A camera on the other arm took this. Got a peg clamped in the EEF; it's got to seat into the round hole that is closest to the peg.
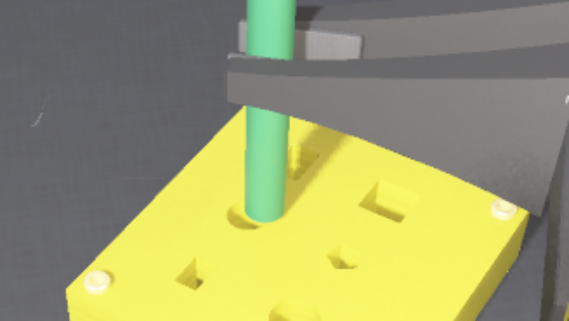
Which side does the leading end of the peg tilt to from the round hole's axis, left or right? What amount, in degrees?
right, 1 degree

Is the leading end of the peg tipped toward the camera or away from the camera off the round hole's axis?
away

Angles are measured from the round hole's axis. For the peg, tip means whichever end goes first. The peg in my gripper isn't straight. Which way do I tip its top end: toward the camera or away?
Away from the camera.

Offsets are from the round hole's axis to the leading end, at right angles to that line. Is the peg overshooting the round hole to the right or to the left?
right

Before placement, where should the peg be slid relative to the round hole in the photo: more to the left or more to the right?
It should be slid more to the left.

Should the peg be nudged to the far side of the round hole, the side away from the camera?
No

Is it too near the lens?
No
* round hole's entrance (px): (247,215)
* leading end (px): (264,208)
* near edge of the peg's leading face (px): (264,222)
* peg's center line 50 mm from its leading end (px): (269,50)
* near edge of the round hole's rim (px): (247,230)
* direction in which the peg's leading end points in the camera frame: [0.04, 0.61, 0.79]
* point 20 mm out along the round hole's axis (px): (249,156)
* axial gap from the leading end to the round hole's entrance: 1.4 mm
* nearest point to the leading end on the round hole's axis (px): (247,211)
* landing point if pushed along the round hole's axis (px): (264,211)
